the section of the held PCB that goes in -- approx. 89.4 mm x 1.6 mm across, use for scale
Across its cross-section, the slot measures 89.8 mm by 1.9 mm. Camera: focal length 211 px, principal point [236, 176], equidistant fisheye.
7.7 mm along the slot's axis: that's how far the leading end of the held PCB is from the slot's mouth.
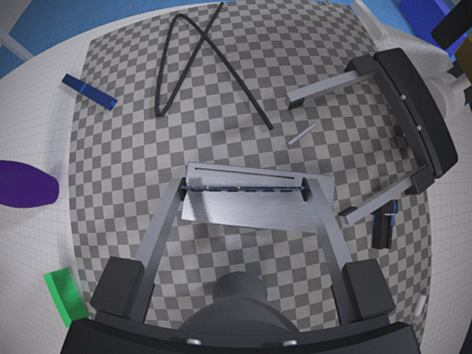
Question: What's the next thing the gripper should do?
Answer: Turn the held PCB 5° clockwise, as seen from its upper end. Shift the held PCB 1 mm right and 16 mm up in the image. Then push it straight in.
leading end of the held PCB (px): [243, 190]
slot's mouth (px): [244, 173]
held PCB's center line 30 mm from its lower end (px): [244, 187]
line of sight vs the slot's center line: 10°
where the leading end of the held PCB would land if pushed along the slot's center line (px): [243, 191]
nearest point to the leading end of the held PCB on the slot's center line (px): [244, 171]
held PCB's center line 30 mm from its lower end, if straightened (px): [244, 186]
